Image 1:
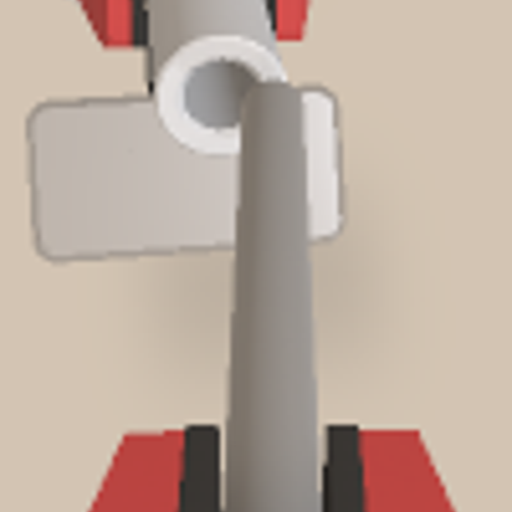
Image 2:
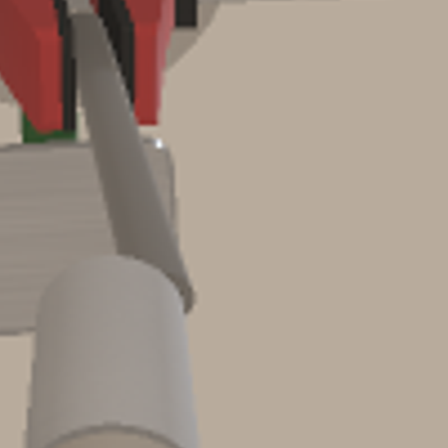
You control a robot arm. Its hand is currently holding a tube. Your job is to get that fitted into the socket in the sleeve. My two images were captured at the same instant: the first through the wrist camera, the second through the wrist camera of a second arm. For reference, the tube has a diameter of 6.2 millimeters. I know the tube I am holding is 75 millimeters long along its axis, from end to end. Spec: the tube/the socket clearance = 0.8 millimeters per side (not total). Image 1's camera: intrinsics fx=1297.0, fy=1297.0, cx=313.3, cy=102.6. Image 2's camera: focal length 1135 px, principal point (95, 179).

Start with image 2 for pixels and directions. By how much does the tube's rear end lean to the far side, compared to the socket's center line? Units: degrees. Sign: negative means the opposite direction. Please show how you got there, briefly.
Leading end at (162, 301)
50 mm back along its center line: (102, 94)
If it were straight, that would be at (145, 95)
The difference has a component of 4.6 px to the near side
At about 6.91 px/mm, that's 4.6 / 6.91 = 0.7 mm
Its rear end leans asin(0.7 / 50) = 1° that way, so its leading end points to the far side
Answer: -1
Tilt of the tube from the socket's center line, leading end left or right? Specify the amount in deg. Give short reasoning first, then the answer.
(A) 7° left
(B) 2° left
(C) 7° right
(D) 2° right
Leading end at (162, 301)
50 mm back along its center line: (102, 94)
If it were straight, that would be at (145, 95)
The difference has a component of 42.7 px left
At about 7.48 px/mm, that's 42.7 / 7.48 = 5.7 mm
Its rear end leans asin(5.7 / 50) = 7° that way, so its leading end points right
Answer: C
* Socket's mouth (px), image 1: (221, 98)
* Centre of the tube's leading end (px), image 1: (272, 107)
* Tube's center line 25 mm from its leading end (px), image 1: (272, 247)
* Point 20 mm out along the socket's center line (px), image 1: (239, 200)
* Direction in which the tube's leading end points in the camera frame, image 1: [-0.03, -0.46, 0.89]
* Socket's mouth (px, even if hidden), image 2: (110, 316)
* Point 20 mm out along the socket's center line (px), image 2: (109, 213)
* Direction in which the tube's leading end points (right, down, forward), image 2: [0.11, 0.46, -0.88]
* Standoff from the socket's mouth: 2.7 mm
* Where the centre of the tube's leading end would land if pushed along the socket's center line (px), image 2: (163, 317)
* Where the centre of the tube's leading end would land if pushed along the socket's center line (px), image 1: (269, 95)
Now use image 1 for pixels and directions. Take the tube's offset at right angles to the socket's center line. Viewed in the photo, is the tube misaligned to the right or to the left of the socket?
Right
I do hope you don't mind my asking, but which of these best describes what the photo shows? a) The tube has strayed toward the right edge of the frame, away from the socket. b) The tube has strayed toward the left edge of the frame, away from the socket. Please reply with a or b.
a
